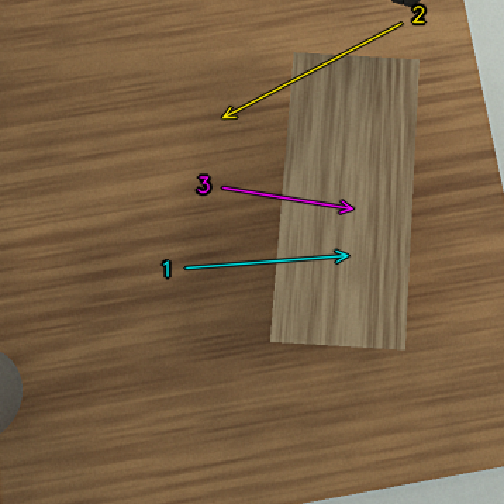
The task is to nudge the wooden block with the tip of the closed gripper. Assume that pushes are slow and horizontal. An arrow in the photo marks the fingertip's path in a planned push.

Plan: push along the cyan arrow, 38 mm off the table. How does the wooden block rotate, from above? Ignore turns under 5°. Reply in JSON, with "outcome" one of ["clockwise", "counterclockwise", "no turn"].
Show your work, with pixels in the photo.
The push goes from (185, 268) to (347, 255).
In the photo, it goes mostly right.
The center of mass is at (350, 204).
The push's line passes below the center of mass.
Pushing right, below the center of mass, turns it counterclockwise.
Answer: {"outcome": "counterclockwise"}
